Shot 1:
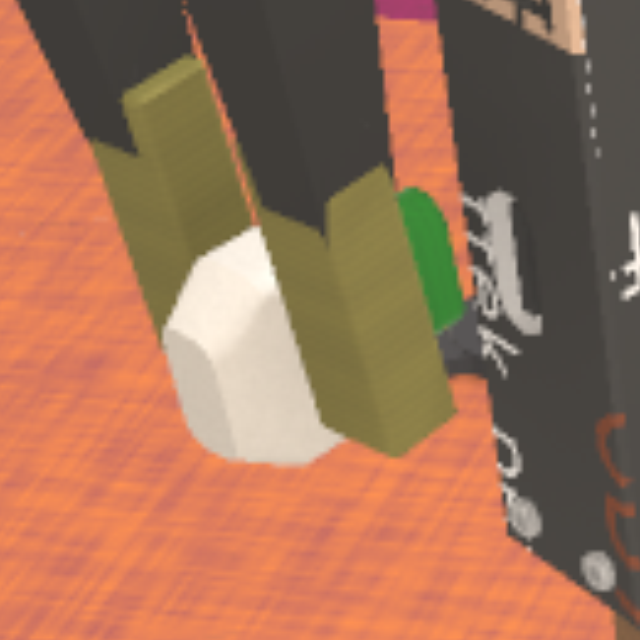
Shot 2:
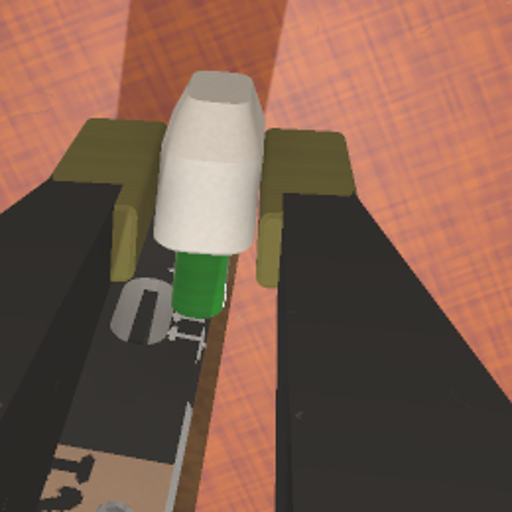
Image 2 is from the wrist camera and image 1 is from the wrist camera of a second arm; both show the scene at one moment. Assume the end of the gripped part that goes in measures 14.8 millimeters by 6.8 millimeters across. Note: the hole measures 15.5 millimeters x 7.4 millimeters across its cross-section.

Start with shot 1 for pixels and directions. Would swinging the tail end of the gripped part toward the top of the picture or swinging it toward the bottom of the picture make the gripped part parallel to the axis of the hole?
Up

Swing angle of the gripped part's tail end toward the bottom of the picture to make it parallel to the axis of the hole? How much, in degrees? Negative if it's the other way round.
-6

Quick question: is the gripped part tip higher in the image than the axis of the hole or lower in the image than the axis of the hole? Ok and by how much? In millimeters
Higher, 4.1 mm

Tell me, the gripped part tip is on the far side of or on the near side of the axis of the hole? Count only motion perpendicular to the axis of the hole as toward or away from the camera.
Far side

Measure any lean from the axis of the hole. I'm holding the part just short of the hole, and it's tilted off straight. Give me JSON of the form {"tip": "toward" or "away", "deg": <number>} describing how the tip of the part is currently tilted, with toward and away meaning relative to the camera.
{"tip": "away", "deg": 3}

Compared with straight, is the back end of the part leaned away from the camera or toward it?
Toward the camera
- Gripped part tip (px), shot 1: (434, 253)
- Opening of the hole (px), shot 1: (514, 264)
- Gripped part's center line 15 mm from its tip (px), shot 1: (312, 326)
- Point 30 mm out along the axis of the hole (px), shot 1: (243, 388)
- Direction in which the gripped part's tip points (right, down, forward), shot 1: [0.68, -0.46, 0.57]
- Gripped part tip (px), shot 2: (199, 290)
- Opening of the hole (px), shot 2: (145, 309)
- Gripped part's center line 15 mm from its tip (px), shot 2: (210, 183)
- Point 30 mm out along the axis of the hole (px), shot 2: (187, 102)
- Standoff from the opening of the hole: 4.6 mm
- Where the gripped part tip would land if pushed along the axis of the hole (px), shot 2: (193, 320)
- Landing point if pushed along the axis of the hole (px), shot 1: (474, 235)

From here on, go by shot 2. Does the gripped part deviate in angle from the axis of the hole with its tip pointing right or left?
Right

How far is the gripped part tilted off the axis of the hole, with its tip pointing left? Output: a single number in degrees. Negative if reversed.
-6
